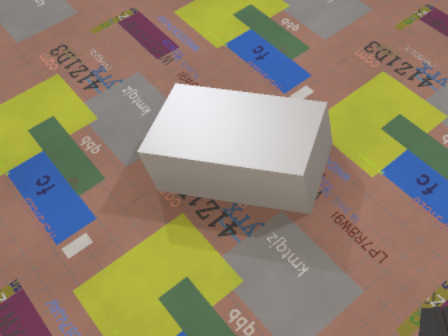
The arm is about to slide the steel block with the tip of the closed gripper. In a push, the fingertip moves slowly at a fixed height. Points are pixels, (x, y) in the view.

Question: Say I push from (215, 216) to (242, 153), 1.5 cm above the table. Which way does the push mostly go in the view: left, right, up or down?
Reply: up

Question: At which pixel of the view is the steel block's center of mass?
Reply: (241, 147)

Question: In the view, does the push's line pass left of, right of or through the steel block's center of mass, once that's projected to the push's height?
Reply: Through it

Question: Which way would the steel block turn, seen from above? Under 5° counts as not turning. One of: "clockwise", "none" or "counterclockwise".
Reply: none
